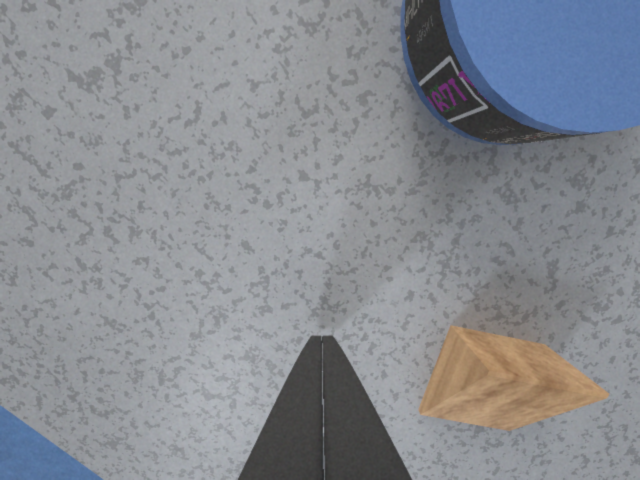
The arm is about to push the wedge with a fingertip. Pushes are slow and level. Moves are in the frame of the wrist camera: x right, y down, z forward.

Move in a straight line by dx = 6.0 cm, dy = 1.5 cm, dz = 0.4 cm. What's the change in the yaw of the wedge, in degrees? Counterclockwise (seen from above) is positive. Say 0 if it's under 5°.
0
